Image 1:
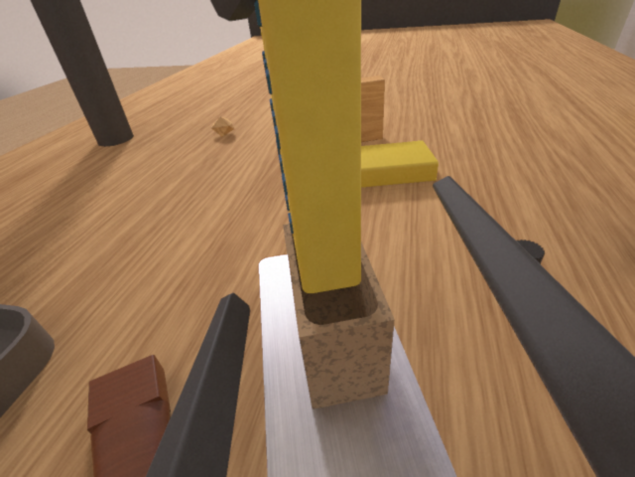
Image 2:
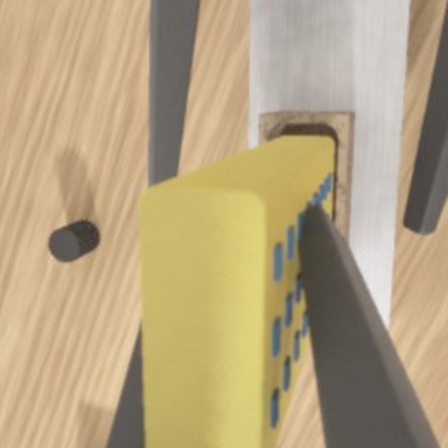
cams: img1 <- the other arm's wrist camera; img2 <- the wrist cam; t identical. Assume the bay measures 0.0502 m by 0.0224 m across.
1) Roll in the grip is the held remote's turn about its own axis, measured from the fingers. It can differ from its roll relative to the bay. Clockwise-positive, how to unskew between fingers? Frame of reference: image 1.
-31°
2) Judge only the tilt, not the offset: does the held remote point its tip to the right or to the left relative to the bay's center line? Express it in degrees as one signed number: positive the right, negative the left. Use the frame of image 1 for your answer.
0
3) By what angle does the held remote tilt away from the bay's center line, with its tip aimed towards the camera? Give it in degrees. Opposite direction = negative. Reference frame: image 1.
0
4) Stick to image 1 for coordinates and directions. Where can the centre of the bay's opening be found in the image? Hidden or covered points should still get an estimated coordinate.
(329, 263)
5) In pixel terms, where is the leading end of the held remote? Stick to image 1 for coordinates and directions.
(320, 241)
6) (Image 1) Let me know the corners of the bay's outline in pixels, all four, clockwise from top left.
(290, 227), (344, 218), (382, 314), (307, 327)
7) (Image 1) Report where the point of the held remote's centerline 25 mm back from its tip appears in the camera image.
(313, 173)
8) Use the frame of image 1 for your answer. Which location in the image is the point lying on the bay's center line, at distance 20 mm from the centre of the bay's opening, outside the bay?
(325, 216)
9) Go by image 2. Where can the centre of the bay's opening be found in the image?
(300, 203)
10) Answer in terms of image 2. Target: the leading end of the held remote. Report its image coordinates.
(303, 211)
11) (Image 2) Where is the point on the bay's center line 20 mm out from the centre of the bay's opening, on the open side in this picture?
(291, 215)
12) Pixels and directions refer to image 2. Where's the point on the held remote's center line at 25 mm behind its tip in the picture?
(291, 227)
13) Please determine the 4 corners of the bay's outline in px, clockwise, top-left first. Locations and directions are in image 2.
(267, 122), (339, 123), (332, 282), (264, 277)
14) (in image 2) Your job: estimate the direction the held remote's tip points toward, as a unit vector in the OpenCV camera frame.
[0.25, -0.22, 0.94]
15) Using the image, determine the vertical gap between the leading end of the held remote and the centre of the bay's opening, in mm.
10.0
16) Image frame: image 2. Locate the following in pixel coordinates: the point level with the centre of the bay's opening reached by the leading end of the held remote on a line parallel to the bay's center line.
(307, 205)
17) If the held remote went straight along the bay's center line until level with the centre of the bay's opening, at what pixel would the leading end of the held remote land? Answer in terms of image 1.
(322, 264)
